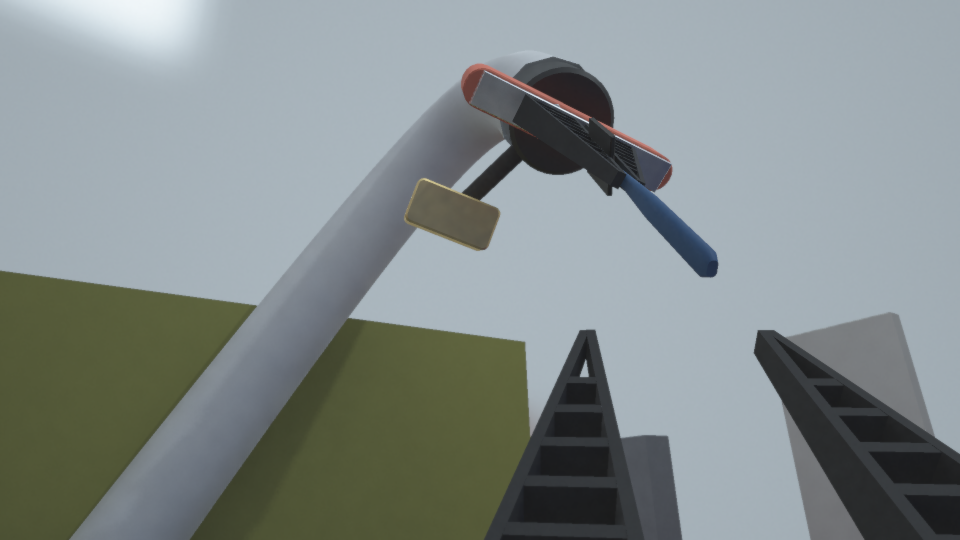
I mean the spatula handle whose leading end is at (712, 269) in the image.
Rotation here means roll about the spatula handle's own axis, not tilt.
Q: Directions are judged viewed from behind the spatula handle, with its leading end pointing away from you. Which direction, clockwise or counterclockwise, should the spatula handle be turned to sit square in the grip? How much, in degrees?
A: 29 degrees counterclockwise

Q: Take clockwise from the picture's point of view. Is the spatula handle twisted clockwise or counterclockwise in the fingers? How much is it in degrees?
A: 29 degrees counterclockwise

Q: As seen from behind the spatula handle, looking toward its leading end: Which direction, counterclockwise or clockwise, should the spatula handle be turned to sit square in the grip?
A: Counterclockwise
